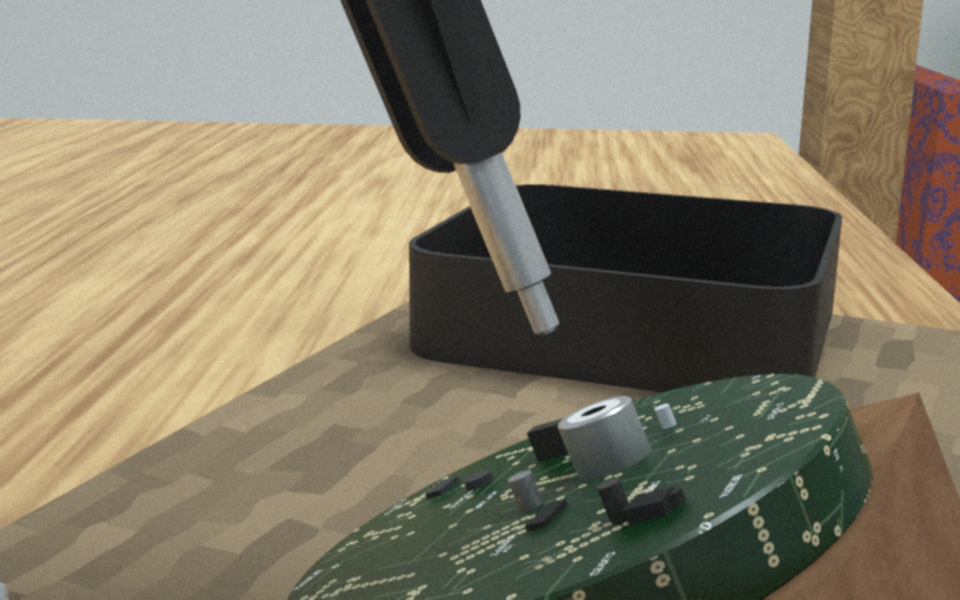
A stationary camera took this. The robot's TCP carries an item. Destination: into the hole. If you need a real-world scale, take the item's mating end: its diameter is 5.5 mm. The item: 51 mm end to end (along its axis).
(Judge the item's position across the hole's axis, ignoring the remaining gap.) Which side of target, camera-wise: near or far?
Near.
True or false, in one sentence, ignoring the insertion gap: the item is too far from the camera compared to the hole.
False, it is not too far from the camera.
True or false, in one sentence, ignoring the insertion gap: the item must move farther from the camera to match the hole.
True, it must move farther from the camera.
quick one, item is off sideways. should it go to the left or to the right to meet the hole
to the right
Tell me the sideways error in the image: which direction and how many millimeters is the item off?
Left, 2.6 mm
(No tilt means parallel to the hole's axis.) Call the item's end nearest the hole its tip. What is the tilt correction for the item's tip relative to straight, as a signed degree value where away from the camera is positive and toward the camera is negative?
-3°
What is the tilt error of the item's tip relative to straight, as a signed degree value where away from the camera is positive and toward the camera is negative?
+3°
